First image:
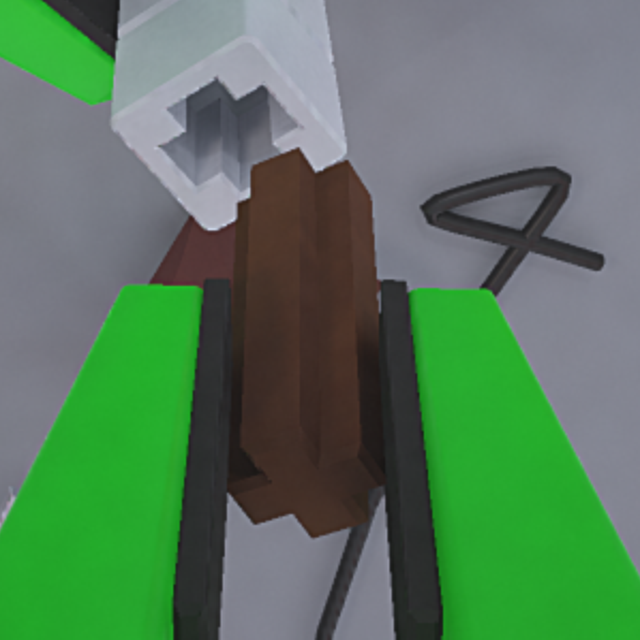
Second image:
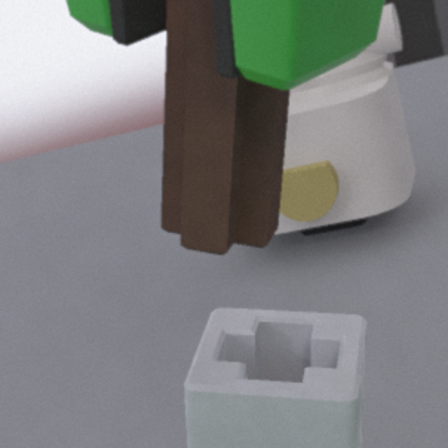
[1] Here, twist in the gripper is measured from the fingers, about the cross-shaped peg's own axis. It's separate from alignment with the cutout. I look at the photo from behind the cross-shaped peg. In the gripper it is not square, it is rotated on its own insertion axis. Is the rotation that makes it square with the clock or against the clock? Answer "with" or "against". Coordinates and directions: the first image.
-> with

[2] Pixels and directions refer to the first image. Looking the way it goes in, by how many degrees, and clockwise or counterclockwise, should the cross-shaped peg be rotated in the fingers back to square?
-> It should be rotated 27° clockwise back to square.

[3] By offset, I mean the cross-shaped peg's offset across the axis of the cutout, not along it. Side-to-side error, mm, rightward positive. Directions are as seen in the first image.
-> 5 mm

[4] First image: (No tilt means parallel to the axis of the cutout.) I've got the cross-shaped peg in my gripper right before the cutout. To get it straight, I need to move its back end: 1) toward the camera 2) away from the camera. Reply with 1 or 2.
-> 1

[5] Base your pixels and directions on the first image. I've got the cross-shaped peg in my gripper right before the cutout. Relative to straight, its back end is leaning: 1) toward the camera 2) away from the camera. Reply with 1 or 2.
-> 2

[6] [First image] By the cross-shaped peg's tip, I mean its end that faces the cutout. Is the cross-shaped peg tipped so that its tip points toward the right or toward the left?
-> Its tip points toward the right.

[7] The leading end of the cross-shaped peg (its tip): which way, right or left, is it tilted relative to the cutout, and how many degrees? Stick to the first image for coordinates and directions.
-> Right, 4°

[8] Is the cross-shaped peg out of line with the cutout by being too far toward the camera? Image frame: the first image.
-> Yes

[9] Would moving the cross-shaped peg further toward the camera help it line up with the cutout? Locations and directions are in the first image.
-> No

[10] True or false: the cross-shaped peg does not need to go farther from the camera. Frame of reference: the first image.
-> False

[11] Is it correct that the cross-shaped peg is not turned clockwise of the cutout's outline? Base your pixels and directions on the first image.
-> No

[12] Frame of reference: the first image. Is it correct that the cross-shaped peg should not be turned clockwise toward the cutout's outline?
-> Yes
